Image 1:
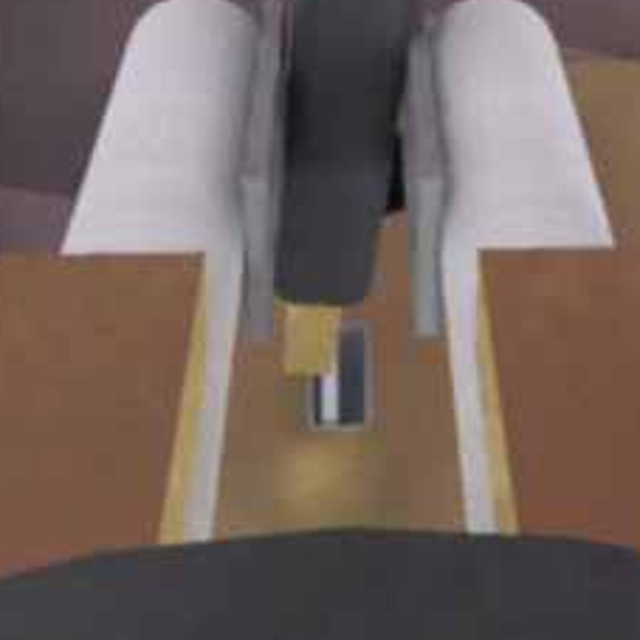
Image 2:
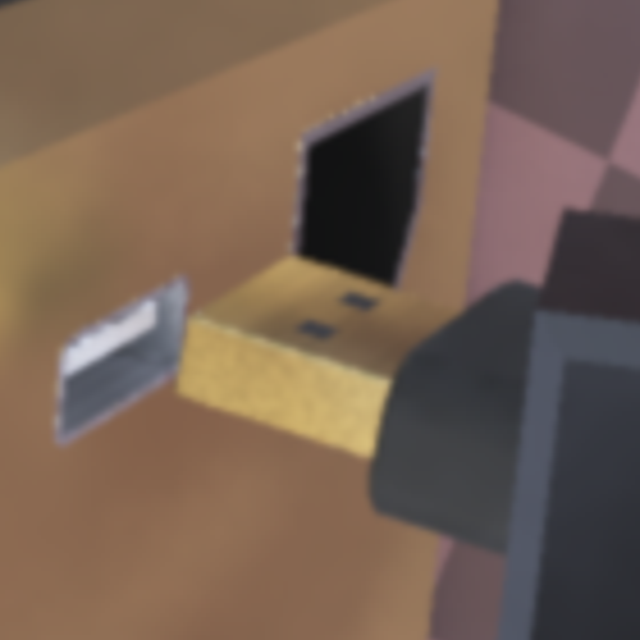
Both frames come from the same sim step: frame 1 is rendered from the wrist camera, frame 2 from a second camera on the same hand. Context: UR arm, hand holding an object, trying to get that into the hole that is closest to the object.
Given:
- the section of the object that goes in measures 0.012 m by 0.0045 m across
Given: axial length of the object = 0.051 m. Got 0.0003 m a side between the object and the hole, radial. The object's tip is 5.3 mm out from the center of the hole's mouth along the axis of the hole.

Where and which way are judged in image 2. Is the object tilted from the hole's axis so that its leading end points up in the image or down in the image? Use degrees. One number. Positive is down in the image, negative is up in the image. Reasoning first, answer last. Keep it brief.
Leading end at (231, 321)
10 mm back along its center line: (405, 378)
If it were straight, that would be at (407, 361)
The difference has a component of 16.1 px down in the image
At about 18.93 px/mm, that's 16.1 / 18.93 = 0.9 mm
Its back end leans asin(0.9 / 10) = 5° that way, so its leading end points up in the image
=> -5
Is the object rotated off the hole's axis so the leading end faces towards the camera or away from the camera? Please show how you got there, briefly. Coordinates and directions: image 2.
If it were straight, the object would be seen about 66° from end-on
It's seen about 69° from end-on
Its back end leans 69 - 66 = 3° away from the camera, so its leading end points towards the camera
=> Towards
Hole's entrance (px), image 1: (339, 374)
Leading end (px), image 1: (309, 328)
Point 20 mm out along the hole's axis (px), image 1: (340, 228)
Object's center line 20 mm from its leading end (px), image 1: (330, 176)
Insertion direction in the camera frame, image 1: [-0.07, 0.82, 0.56]
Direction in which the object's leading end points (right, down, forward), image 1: [-0.17, 0.83, 0.54]
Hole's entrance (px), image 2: (124, 357)
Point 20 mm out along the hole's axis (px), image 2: (475, 439)
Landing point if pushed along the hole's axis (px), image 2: (139, 300)
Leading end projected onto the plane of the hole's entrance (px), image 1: (309, 365)
